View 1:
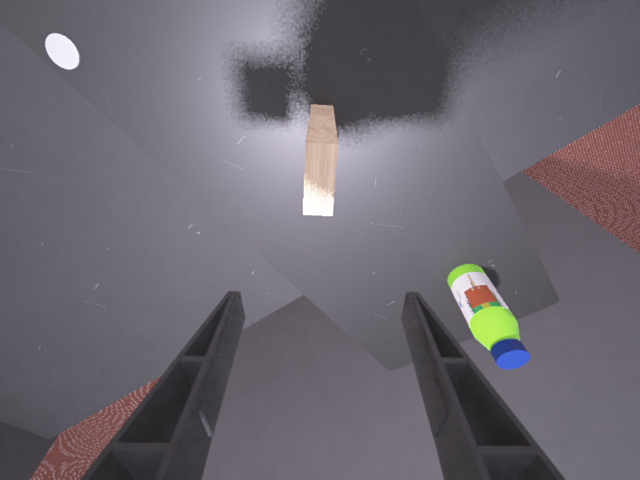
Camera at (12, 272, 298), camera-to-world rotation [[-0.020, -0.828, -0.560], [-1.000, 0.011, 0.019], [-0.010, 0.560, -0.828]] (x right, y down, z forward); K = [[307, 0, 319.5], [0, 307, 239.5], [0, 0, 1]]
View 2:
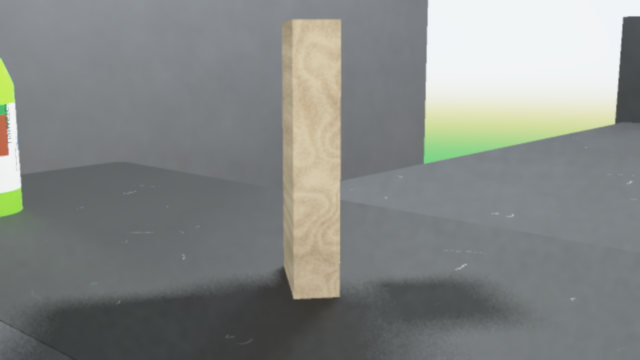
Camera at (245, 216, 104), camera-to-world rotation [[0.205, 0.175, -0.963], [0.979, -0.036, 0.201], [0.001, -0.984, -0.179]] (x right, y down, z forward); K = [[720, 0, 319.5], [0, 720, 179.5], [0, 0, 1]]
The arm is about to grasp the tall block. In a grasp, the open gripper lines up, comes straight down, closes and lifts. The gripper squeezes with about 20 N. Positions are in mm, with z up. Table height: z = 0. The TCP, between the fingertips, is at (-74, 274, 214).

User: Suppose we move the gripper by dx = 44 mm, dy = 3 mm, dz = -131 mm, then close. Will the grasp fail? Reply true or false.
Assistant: true

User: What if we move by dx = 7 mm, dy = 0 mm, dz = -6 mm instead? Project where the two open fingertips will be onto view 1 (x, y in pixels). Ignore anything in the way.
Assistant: (244, 279) and (403, 279)

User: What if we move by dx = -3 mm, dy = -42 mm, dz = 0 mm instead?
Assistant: (353, 309) and (512, 310)
